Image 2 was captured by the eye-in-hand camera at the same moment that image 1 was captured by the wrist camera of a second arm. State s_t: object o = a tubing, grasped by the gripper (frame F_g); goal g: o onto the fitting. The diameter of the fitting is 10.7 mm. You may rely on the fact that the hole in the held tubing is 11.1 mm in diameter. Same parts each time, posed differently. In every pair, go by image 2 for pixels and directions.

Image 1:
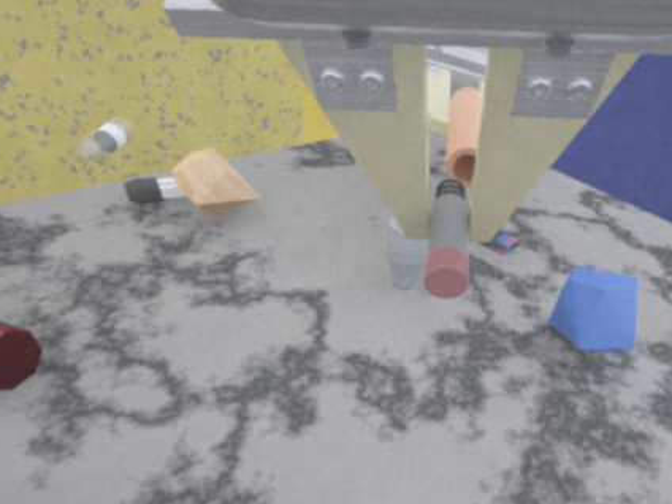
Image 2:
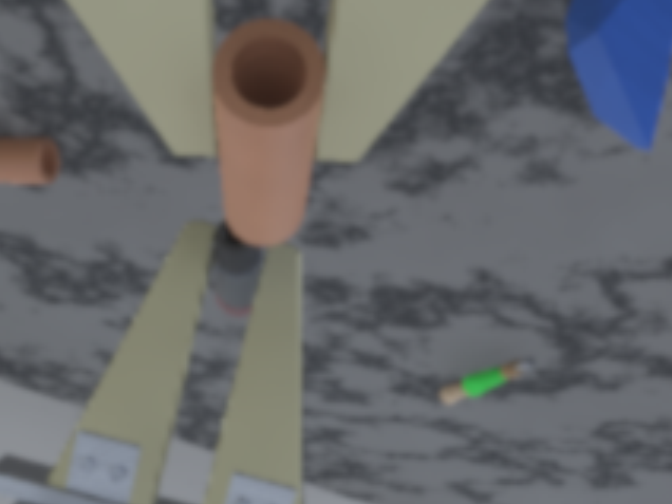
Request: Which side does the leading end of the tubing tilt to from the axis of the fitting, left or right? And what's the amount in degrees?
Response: 0°
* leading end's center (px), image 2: (264, 207)

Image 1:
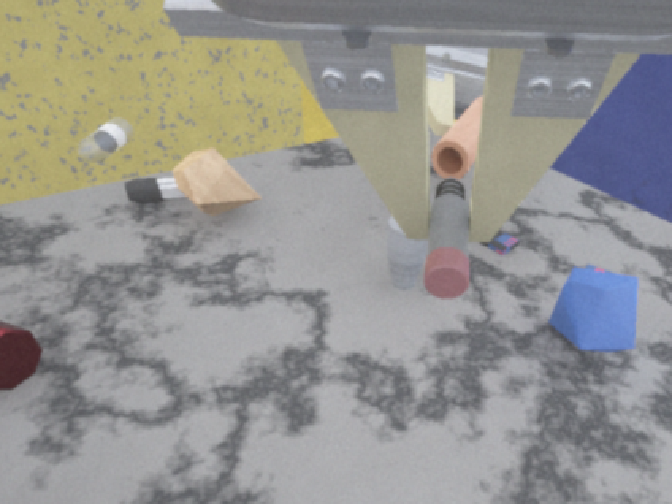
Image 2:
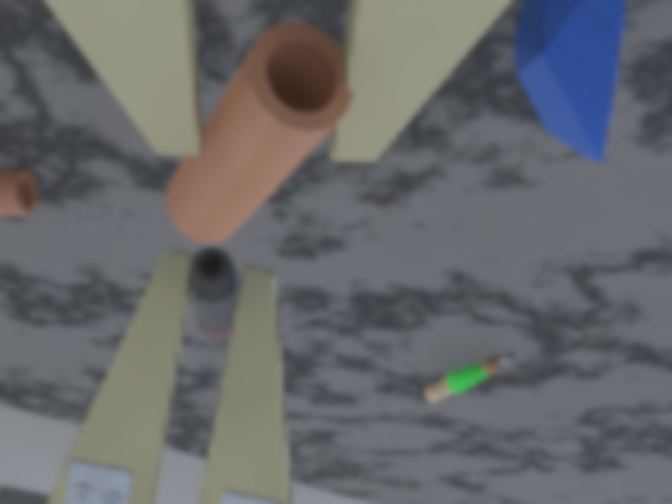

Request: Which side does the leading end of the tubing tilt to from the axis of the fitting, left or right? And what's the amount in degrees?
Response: left, 18°
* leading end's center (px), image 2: (205, 204)
